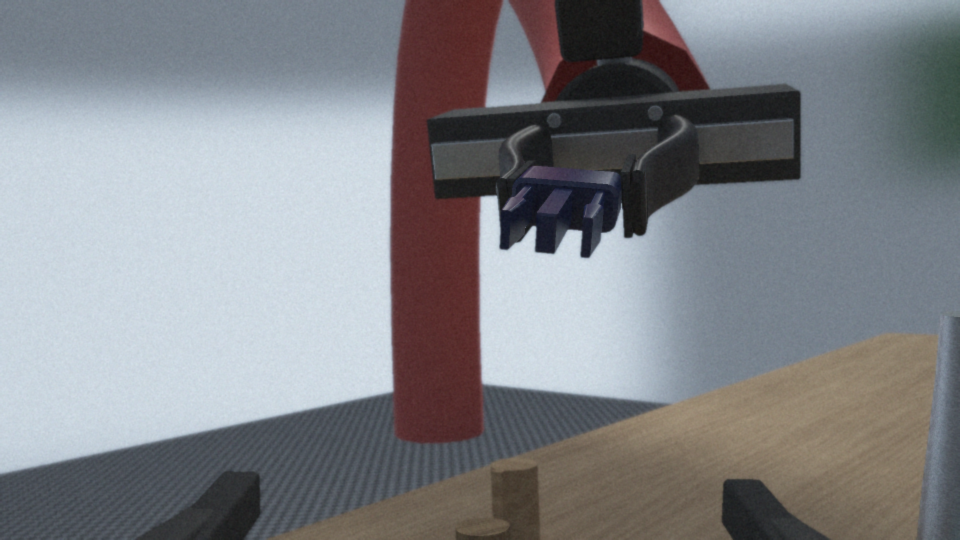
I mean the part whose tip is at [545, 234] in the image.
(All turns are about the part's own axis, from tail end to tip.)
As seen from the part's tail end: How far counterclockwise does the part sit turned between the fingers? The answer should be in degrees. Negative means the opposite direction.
8
